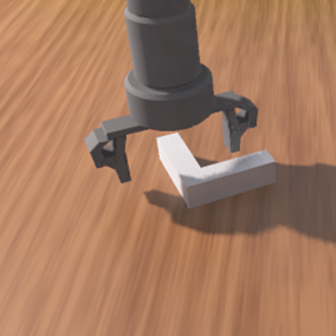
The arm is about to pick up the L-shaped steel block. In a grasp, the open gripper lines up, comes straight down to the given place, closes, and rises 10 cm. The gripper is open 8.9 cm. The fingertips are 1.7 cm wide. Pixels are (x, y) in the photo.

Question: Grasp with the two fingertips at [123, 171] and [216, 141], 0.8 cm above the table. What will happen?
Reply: It's held firmly, and lifts cleanly.
